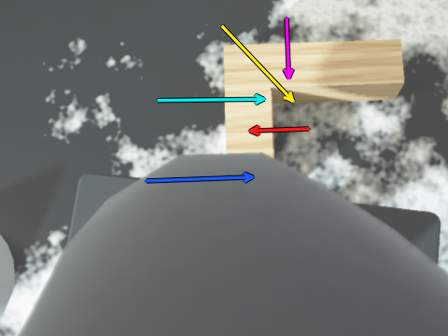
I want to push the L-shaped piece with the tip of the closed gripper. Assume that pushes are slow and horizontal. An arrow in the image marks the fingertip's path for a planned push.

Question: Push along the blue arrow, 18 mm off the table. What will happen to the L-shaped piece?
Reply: It slides, and turns counterclockwise by about 15° (seen from above).
